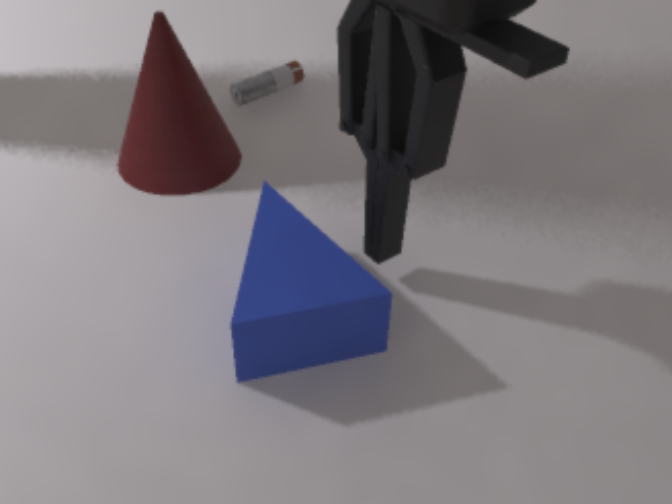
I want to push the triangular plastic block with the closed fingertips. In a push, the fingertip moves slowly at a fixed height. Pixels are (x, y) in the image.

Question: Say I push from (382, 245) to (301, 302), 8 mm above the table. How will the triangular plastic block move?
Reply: It slides along with almost no turn.

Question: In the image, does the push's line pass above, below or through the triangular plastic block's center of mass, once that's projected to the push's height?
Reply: Through it

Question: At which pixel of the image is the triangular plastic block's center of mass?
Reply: (295, 290)
